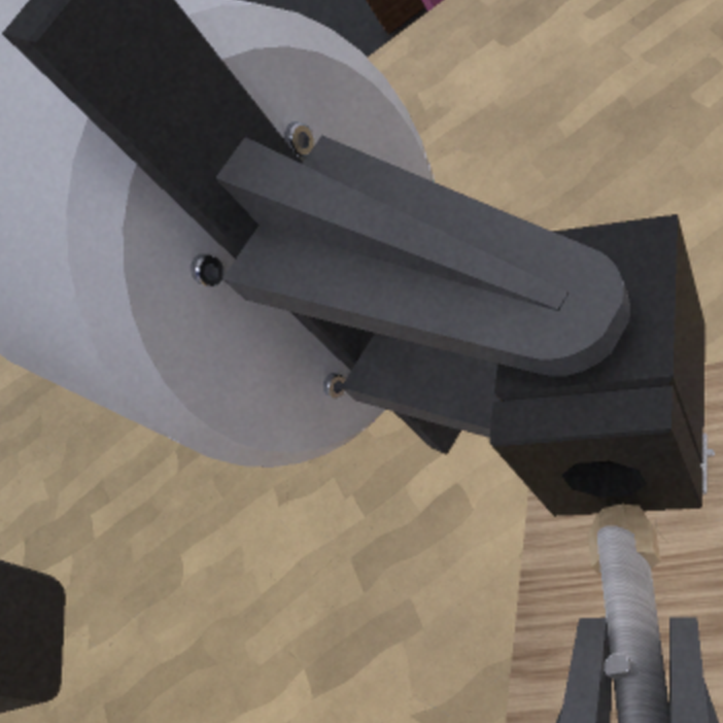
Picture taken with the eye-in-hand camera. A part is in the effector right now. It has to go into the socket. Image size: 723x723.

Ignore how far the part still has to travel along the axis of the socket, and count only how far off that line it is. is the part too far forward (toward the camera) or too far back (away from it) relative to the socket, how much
too far back, 11.3 mm
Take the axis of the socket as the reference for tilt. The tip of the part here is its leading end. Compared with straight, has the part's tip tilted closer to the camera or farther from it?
Farther from the camera.
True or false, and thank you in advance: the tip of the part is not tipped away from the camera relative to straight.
False
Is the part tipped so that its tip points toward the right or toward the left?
Its tip points toward the left.
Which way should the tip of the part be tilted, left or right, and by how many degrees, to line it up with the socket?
Right, 9 degrees
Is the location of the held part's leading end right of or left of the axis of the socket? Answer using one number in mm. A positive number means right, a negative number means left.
2.8
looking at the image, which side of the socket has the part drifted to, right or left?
right
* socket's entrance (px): [604, 479]
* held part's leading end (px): [620, 514]
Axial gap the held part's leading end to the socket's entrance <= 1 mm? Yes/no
yes
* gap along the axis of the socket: 0.8 mm
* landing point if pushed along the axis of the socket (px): [620, 510]
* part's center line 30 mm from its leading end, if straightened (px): [610, 694]
